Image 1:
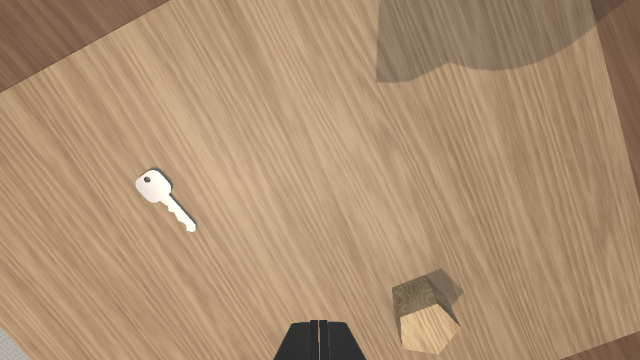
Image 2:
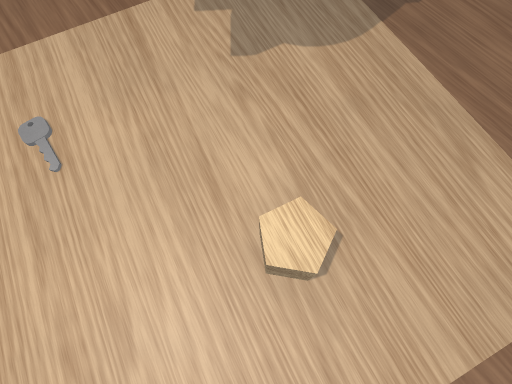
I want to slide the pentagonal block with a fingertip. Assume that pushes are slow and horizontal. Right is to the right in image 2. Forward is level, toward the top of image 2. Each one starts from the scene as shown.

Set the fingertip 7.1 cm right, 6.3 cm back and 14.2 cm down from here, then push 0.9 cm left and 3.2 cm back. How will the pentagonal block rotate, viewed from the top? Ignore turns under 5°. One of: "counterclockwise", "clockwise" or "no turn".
counterclockwise

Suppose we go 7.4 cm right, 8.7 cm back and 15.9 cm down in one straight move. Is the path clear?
No

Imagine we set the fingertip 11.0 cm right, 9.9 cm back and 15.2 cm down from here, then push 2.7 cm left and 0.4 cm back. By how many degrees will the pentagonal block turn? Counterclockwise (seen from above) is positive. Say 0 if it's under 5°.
0
